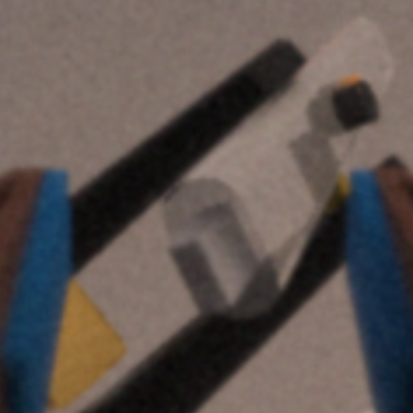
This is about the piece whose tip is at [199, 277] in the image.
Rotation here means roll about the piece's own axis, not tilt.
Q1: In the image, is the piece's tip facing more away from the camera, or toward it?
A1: toward
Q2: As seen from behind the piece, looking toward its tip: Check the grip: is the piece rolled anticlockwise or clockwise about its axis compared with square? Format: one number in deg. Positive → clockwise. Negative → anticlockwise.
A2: -20
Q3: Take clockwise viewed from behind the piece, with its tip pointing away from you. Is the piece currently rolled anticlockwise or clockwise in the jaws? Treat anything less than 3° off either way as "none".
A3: anticlockwise
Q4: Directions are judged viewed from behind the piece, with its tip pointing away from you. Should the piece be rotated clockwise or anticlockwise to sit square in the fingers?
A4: clockwise
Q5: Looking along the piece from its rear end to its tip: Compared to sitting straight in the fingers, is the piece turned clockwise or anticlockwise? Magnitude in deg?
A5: anticlockwise, 20°
